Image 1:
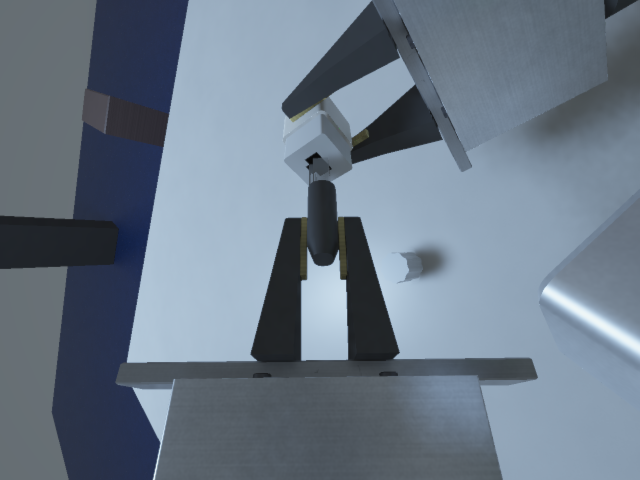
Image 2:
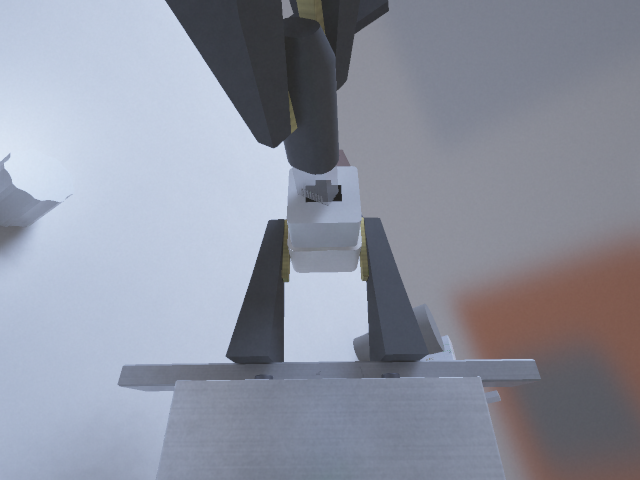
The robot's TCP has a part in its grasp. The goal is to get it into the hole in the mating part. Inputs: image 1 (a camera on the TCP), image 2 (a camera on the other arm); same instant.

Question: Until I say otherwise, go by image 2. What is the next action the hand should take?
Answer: Tilt the part's tail end 3 deg right and 3 deg closer to the camera, pivoting on its tip. Twist it 30 deg counterclockwise, as seen from its tail end. Shift the part 1.9 mm right. Then push it straight in.
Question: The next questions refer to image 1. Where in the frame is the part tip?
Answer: x=321, y=167
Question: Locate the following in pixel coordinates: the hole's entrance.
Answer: x=318, y=164
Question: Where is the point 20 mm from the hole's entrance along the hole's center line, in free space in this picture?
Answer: x=319, y=194
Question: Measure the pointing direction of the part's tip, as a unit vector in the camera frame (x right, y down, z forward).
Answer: [-0.01, -0.82, 0.57]
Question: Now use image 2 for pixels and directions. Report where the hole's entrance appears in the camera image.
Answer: x=323, y=193
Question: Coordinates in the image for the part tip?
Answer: x=317, y=193
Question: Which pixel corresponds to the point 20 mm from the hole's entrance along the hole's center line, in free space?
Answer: x=322, y=148
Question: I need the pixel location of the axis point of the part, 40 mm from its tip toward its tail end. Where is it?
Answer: x=301, y=72
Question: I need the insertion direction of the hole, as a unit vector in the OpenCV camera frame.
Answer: [0.02, 0.49, 0.87]
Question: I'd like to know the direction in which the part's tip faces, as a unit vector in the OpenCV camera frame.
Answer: [0.08, 0.54, 0.84]
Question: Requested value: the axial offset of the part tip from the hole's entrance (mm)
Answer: 0.7 mm
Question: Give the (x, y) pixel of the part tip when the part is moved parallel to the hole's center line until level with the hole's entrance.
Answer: x=317, y=194
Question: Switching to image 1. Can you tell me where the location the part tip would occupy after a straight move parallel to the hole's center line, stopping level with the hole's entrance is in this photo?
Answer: x=321, y=166
